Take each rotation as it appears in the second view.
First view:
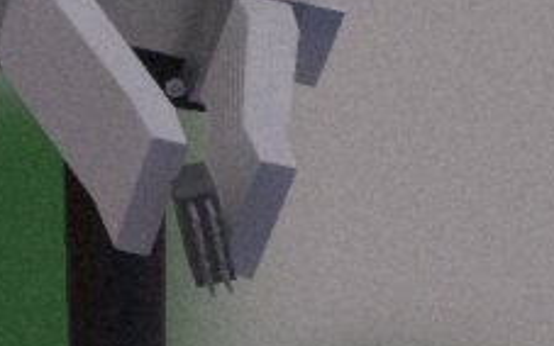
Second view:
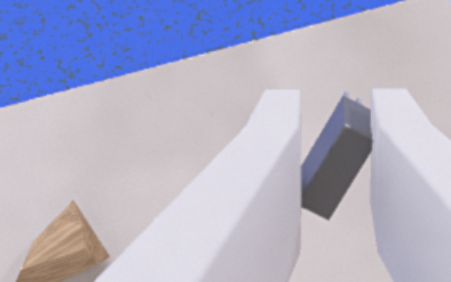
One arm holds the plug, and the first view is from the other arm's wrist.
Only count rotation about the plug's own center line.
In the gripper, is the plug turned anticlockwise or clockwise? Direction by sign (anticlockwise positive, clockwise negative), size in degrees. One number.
-29

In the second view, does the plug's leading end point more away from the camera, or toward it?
away
